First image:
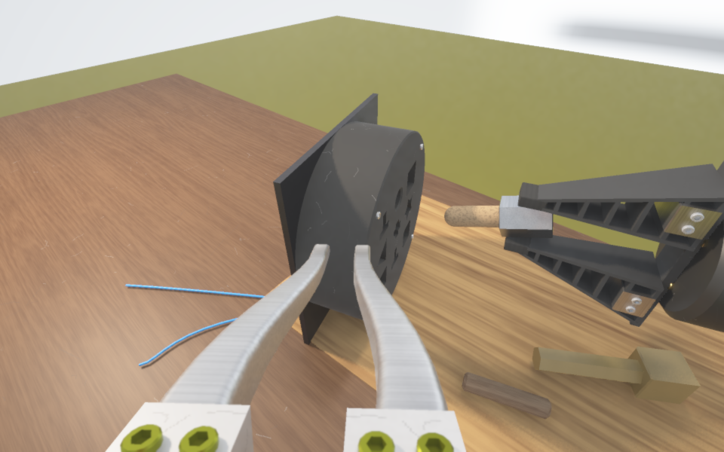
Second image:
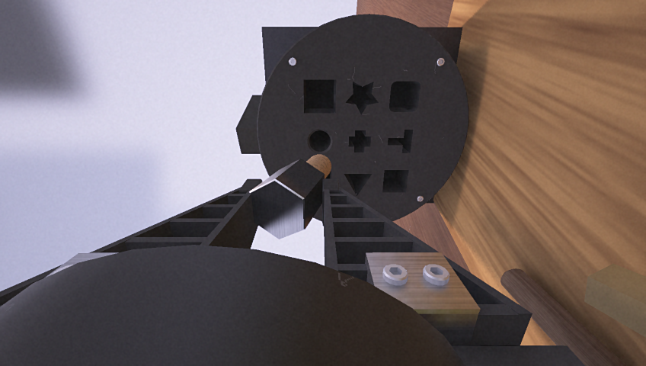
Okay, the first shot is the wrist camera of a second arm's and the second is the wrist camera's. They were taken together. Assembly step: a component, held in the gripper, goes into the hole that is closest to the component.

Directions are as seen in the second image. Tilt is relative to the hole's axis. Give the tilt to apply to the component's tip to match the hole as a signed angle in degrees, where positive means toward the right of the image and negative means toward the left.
-16°
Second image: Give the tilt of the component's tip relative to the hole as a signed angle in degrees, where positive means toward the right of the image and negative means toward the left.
+16°
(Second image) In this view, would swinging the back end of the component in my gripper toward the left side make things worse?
Yes
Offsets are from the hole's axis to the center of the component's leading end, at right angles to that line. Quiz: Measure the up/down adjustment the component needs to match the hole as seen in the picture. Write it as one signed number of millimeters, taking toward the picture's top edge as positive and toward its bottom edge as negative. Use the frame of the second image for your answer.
+5.7 mm
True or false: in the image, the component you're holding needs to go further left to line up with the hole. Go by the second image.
True
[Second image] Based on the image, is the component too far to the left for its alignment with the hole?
No
